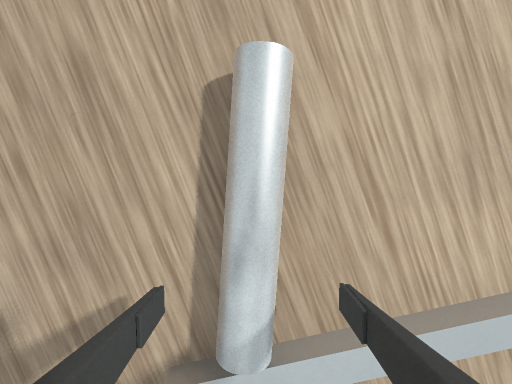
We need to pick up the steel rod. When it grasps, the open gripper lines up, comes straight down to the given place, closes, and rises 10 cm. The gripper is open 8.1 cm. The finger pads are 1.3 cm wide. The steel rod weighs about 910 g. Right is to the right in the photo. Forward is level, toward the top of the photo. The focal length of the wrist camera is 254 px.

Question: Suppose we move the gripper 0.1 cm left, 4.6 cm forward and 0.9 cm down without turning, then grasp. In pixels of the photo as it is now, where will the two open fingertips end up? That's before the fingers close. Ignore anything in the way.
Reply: (166, 198) and (331, 196)

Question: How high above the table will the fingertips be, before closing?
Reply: 2.6 cm

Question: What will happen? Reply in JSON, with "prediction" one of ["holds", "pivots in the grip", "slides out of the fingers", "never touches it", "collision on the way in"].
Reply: {"prediction": "slides out of the fingers"}

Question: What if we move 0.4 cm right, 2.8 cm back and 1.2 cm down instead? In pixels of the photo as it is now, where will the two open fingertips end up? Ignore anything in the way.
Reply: (182, 340) and (338, 337)
